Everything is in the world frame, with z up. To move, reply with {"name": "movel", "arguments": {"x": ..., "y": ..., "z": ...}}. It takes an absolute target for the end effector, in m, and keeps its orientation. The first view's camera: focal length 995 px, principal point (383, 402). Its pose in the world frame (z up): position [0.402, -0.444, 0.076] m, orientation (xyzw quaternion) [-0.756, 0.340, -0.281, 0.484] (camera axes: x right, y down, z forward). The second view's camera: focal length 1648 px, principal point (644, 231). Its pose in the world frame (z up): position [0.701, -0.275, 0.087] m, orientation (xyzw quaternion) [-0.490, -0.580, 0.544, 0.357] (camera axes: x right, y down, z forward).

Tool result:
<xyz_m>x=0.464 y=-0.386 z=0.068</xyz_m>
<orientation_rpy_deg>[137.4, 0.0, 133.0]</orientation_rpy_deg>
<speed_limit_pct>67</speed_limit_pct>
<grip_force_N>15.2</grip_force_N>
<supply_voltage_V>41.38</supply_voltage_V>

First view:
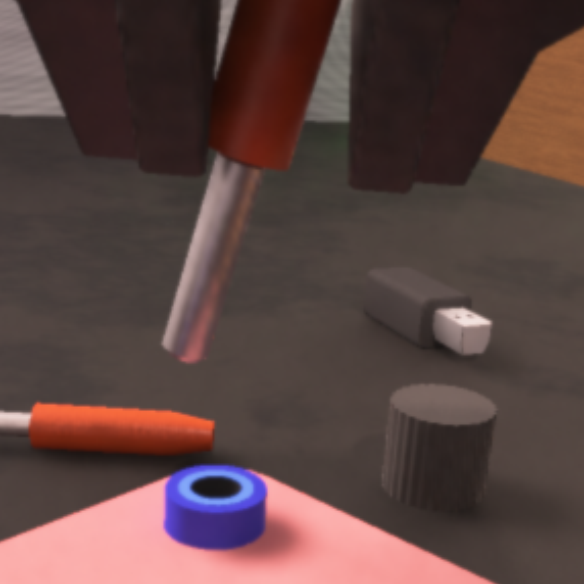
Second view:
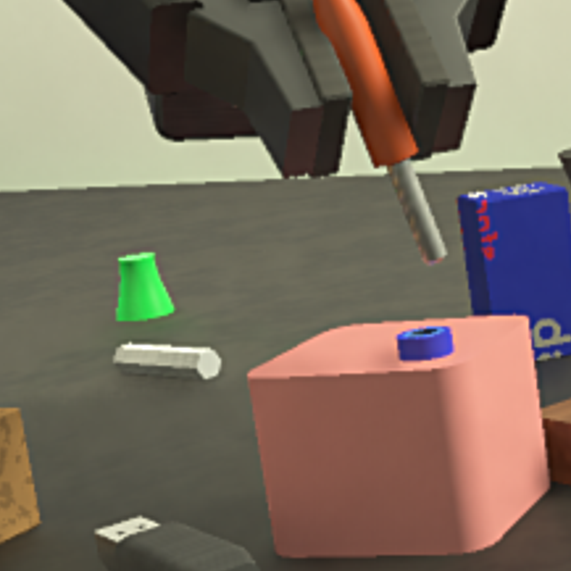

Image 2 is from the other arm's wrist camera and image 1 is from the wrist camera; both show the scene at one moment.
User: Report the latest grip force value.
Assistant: 15.2 N

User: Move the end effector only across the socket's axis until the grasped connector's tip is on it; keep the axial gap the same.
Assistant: {"name": "movel", "arguments": {"x": 0.465, "y": -0.390, "z": 0.068}}

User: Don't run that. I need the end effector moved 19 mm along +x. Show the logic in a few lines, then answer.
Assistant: Now at x=0.464 y=-0.386 z=0.068
Move by x=0.019 y=0.000 z=0.000
x: 0.464 + 0.019 = 0.483
y: -0.386 + 0.000 = -0.386
z: 0.068 + 0.000 = 0.068
Answer: {"name": "movel", "arguments": {"x": 0.483, "y": -0.386, "z": 0.068}}
